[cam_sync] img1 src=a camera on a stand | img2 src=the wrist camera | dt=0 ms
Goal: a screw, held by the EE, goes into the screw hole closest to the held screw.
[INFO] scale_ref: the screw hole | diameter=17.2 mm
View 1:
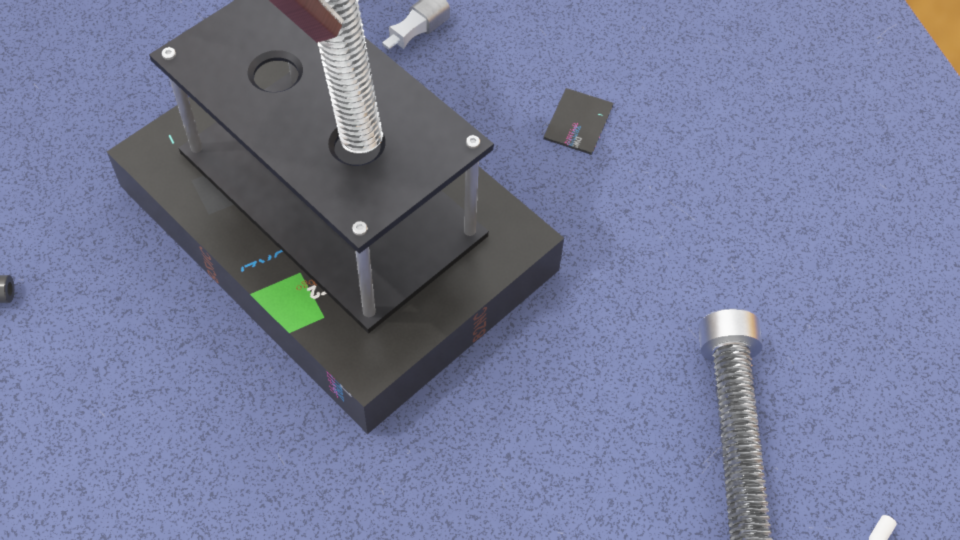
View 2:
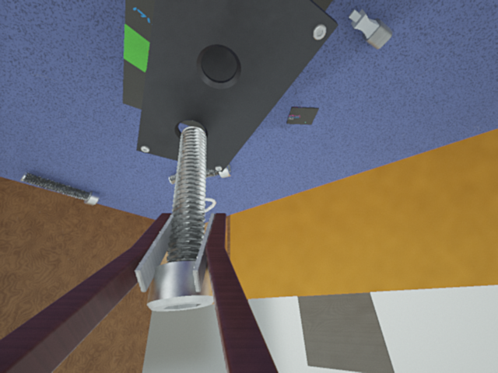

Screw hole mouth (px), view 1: (357, 142)
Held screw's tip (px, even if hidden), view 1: (361, 139)
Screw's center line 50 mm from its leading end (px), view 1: (340, 36)
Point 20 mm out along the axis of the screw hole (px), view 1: (353, 108)
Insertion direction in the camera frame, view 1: [-0.03, 0.52, 0.85]
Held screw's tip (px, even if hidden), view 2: (194, 135)
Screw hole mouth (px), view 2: (191, 132)
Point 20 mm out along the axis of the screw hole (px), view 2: (188, 157)
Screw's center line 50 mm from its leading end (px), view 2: (189, 199)
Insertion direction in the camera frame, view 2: [-0.05, -0.87, 0.49]
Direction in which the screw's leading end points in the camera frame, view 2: [-0.12, -0.81, 0.58]
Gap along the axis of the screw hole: 1.1 mm
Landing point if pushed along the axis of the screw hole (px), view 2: (194, 134)
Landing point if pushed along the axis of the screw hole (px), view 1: (362, 141)
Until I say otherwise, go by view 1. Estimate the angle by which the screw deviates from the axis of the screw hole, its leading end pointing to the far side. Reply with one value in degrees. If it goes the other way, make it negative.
-6
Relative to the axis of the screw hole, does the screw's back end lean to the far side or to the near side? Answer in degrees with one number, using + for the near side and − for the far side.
-6
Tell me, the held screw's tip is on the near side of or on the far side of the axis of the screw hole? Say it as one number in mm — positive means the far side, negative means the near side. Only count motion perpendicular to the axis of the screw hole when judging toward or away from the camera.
+0.6
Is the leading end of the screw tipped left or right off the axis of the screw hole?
Right
